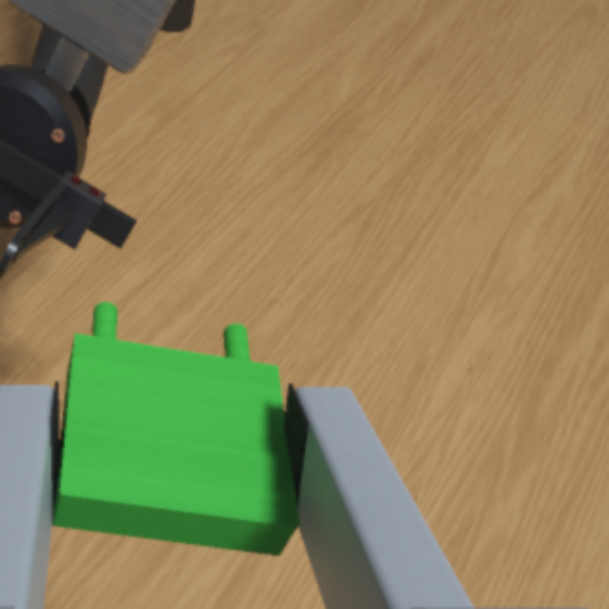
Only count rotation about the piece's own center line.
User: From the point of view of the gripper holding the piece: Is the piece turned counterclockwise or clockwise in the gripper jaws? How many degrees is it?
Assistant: Clockwise, 10 deg
